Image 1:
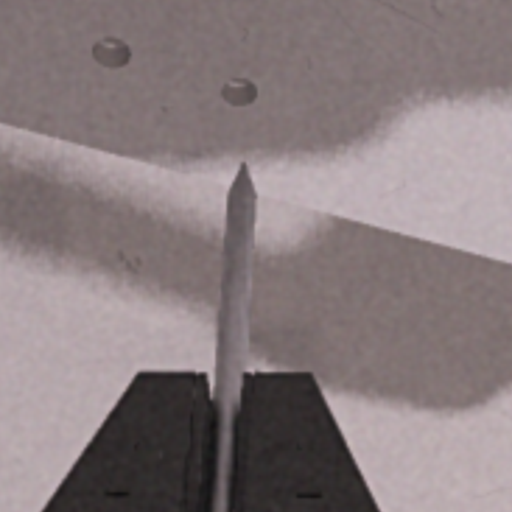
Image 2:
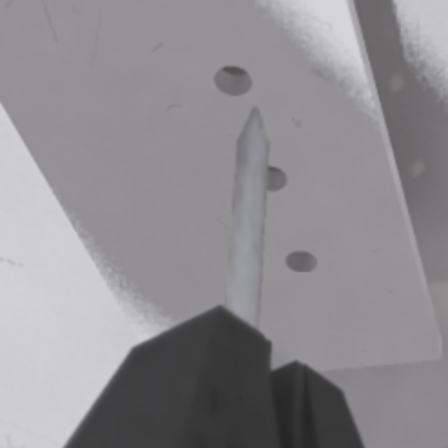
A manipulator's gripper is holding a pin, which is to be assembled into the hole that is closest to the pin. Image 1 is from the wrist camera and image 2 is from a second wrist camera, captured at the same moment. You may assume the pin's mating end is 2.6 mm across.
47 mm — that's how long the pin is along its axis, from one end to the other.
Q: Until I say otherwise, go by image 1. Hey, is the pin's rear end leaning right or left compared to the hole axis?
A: left
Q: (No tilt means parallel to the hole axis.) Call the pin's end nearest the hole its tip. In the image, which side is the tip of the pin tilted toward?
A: Right
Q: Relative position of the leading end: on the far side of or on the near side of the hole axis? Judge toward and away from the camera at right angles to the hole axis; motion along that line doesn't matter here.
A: far side
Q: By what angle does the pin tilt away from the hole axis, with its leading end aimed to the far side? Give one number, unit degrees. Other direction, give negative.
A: 0
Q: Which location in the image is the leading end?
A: (244, 163)
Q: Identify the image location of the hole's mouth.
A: (239, 92)
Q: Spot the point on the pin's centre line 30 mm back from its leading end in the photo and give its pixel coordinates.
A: (225, 448)
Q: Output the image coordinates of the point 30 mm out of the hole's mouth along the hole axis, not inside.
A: (246, 364)
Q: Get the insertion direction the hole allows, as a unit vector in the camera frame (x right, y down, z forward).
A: [-0.05, -0.86, 0.51]
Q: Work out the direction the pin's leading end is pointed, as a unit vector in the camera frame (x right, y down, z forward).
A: [0.02, -0.86, 0.51]
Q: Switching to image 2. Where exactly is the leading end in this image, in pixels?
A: (255, 107)
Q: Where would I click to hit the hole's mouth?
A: (233, 81)
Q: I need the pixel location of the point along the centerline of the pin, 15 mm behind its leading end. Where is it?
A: (246, 252)
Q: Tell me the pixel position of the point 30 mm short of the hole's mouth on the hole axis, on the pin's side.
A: (190, 362)
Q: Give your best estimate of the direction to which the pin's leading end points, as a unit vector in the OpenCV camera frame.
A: [0.02, -0.86, 0.51]
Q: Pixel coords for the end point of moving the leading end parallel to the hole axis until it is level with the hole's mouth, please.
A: (261, 62)
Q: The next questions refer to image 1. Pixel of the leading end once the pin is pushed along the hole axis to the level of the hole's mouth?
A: (243, 120)
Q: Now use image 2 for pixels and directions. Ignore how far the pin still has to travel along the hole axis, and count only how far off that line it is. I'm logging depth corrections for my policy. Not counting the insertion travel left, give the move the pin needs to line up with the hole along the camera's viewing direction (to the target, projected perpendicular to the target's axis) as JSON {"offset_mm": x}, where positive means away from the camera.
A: {"offset_mm": 2.5}
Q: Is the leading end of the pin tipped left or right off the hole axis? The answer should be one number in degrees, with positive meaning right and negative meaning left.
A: -3
